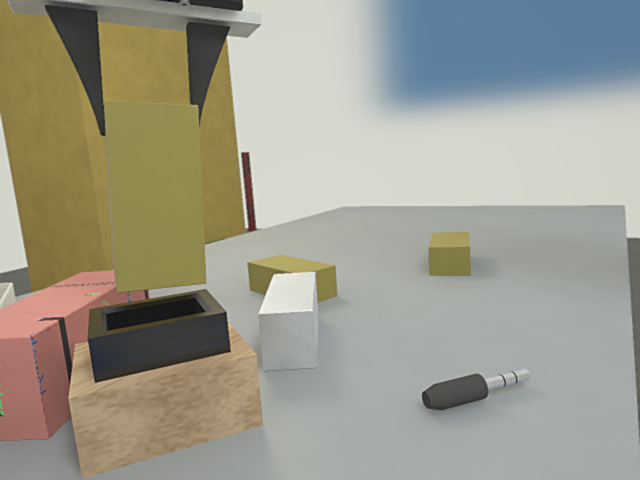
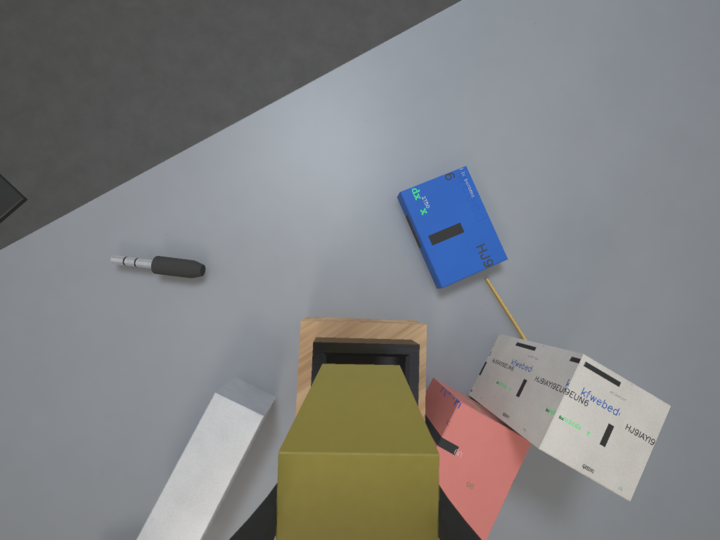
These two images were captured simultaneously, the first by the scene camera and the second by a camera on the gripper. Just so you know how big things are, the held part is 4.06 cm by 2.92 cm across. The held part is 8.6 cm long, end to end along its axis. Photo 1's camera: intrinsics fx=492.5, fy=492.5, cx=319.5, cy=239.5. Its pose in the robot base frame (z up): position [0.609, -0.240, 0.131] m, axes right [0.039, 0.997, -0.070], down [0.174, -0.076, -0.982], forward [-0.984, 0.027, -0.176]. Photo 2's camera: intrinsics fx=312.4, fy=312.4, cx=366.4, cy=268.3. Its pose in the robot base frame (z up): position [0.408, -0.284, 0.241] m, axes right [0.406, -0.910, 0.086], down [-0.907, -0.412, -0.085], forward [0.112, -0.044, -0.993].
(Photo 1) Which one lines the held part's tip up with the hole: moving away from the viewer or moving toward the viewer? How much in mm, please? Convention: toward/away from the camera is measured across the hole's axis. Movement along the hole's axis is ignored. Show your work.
Photo 1: leading end at (159, 283), hole at (155, 310)
Photo 2: leading end at (360, 392), hole at (365, 388)
Let g be the gap along the axis, d the offset away from photo 1's camera, and s the offset to the right in photo 1
s ≈ 4.0 mm
In photo 1 it looks 13.1 mm out along the axis: 0.96 g + 0.28 d = 13.1
In photo 2 it looks 1.3 mm out along the axis: 0.29 g + 0.89 d - 0.36 s = 1.3
Solving: g = 14.1 mm, d = -1.5 mm
Answer: away, 1.5 mm
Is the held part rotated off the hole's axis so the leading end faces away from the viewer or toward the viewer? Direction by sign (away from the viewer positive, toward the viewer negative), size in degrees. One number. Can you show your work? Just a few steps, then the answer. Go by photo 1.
If it were straight, the held part would be seen about 77° from end-on
It's seen about 80° from end-on
Its tail end leans 80 - 77 = 3° away from the viewer, so its leading end points toward the viewer
Answer: -3
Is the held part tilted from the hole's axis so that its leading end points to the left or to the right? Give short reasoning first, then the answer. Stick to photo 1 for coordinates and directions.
Leading end at (159, 283)
50 mm back along its center line: (153, 182)
If it were straight, that would be at (146, 183)
The difference has a component of 7.4 px to the right
At about 2.16 px/mm, that's 7.4 / 2.16 = 3.4 mm
Its tail end leans asin(3.4 / 50) = 4° that way, so its leading end points to the left
Answer: left
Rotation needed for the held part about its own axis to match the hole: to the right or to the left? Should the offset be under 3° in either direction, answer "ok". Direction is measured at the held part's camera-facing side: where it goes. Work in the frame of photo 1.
ok
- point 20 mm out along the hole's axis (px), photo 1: (149, 272)
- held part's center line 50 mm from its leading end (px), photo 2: (359, 440)
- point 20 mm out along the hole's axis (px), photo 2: (368, 399)
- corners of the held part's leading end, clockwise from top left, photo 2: (322, 363), (399, 365), (398, 421), (320, 420)
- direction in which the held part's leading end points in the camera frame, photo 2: [-0.01, 0.04, 1.00]
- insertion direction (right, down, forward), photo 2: [-0.09, 0.08, 0.99]
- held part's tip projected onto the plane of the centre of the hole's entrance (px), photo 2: (358, 384)
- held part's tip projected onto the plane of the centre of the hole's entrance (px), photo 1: (163, 309)
